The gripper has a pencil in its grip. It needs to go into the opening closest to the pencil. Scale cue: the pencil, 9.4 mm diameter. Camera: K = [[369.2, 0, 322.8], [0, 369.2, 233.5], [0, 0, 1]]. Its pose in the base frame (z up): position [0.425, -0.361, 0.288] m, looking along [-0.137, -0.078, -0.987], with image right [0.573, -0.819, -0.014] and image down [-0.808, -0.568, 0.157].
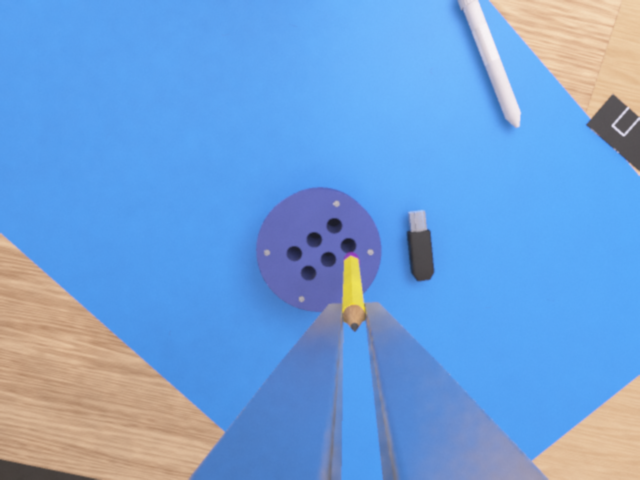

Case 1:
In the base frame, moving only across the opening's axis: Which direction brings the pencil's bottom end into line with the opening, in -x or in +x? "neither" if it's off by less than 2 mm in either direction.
+x

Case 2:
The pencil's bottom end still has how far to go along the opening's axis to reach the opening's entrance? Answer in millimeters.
Can't tell exactly from nearly end-on: about 20 to 47 mm. A look from the side would help.

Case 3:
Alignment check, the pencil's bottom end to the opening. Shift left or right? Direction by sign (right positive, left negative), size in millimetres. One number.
0

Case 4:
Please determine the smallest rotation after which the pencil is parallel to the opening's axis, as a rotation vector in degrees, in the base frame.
[2, 2, 0]

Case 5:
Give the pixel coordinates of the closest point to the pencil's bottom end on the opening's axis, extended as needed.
[350, 254]

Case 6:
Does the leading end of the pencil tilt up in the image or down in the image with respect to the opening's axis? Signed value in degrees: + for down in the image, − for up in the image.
0

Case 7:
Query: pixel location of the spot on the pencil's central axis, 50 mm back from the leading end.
[352, 282]

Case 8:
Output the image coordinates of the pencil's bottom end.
[351, 259]

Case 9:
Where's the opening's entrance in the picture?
[348, 245]

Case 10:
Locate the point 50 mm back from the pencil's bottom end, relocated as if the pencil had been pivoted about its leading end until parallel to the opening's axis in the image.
[357, 283]

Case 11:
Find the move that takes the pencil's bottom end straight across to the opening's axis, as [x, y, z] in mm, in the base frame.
[2.5, 2.2, 0.0]

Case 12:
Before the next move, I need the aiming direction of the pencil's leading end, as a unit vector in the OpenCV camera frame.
[0.06, -0.15, 0.99]

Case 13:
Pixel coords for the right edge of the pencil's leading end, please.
[357, 259]

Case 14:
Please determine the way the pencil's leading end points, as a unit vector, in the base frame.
[0.03, -0.04, -1.00]

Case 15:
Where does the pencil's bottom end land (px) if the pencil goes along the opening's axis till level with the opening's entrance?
[348, 250]

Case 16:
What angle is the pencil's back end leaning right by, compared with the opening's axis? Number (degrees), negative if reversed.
-3

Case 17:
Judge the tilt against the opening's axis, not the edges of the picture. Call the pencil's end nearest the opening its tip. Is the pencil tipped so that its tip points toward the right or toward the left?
Its tip points toward the right.

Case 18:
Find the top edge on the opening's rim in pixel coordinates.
[348, 237]

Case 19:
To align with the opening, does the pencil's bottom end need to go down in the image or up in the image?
up

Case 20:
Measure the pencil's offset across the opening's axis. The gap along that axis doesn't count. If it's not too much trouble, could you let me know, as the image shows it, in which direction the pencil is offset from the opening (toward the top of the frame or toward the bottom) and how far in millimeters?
Toward the bottom of the frame, 3 mm
